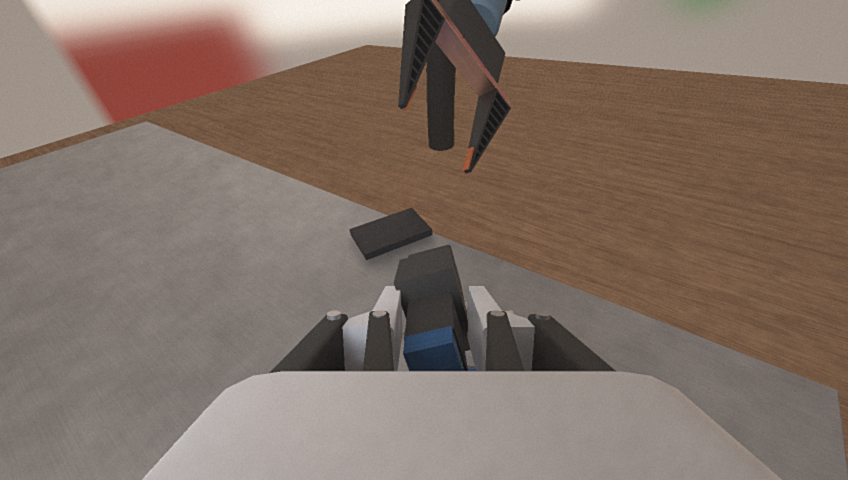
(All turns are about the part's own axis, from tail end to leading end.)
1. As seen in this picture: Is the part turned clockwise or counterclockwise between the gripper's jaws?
counterclockwise
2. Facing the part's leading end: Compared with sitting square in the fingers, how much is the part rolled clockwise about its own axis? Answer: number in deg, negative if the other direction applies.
+16
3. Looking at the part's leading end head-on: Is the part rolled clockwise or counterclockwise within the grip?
clockwise
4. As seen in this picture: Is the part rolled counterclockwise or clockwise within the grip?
counterclockwise
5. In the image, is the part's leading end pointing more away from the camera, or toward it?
away
